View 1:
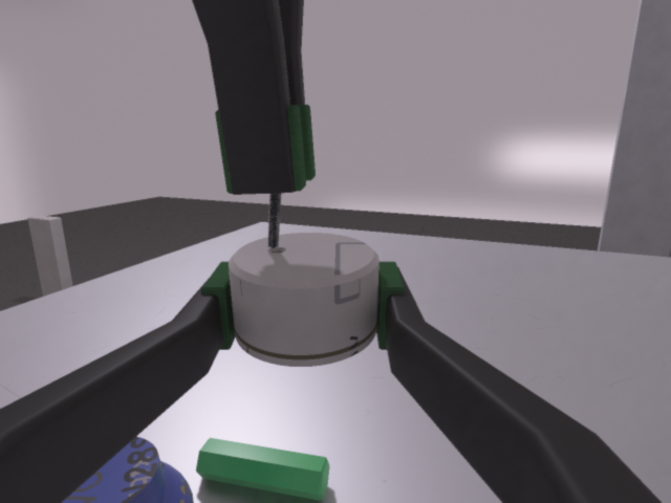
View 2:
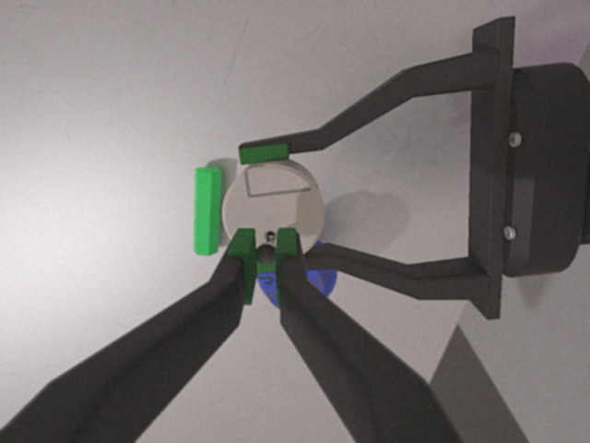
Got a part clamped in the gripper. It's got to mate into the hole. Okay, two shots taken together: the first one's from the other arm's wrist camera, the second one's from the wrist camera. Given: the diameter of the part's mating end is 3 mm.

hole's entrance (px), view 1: (277, 250)
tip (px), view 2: (270, 239)
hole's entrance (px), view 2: (270, 235)
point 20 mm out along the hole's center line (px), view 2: (266, 257)
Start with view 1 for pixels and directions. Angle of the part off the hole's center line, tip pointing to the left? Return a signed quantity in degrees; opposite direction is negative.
6
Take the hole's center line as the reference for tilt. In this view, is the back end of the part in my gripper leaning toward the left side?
No
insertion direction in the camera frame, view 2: [-0.01, -0.30, 0.96]
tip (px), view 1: (272, 246)
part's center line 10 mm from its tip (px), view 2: (268, 246)
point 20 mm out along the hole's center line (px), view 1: (272, 170)
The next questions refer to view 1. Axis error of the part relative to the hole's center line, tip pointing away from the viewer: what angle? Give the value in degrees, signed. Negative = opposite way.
2
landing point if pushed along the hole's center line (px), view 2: (270, 238)
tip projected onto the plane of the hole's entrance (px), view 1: (273, 250)
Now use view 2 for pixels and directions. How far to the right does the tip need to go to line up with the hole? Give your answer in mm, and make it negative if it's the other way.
-0.3
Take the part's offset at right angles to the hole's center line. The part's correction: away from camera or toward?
Toward the camera.
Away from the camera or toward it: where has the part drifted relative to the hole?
Away from it
